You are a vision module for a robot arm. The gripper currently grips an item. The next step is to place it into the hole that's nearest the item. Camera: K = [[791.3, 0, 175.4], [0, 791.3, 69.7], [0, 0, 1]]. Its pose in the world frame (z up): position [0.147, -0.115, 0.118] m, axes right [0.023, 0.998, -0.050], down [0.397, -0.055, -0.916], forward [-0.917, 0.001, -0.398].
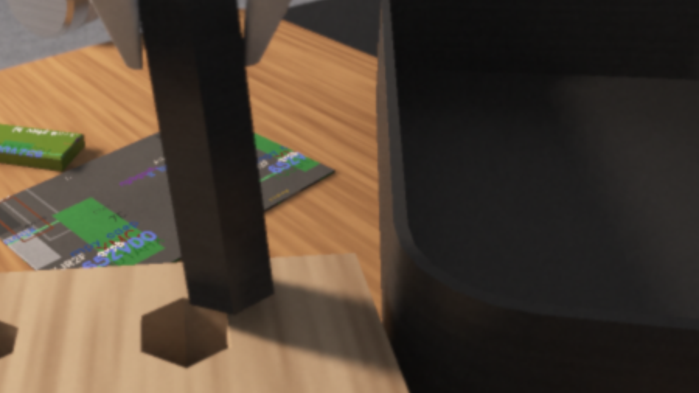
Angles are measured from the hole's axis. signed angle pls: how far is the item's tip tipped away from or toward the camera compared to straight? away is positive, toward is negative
-2°
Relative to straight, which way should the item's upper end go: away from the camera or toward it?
Its upper end should go toward the camera.
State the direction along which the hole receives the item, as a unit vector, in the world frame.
[0.00, 0.00, -1.00]
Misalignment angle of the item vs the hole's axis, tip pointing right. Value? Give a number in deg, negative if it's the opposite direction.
6
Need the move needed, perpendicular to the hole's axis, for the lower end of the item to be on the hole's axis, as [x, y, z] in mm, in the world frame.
[7.6, -8.8, 0.0]
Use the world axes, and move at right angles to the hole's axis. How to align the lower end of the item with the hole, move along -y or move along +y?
-y
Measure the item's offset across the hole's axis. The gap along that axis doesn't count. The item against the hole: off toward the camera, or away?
away
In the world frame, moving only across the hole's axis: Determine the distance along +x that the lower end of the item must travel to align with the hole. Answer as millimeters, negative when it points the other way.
7.6
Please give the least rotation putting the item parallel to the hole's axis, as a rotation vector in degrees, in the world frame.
[-6, 2, 0]
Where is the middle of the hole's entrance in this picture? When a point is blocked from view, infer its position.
(184,330)
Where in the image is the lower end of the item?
(230,286)
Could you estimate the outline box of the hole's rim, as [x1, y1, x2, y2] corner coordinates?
[140, 298, 230, 366]
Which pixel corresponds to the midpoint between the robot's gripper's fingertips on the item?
(192,59)
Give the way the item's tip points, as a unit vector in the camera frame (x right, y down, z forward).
[0.15, 0.92, 0.37]
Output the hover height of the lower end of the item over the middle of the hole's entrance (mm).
3.0 mm
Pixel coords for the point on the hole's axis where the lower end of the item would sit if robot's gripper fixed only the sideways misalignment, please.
(184,317)
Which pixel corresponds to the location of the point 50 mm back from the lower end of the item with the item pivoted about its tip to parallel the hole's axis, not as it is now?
(223,31)
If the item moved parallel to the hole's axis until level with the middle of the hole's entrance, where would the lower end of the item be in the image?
(230,299)
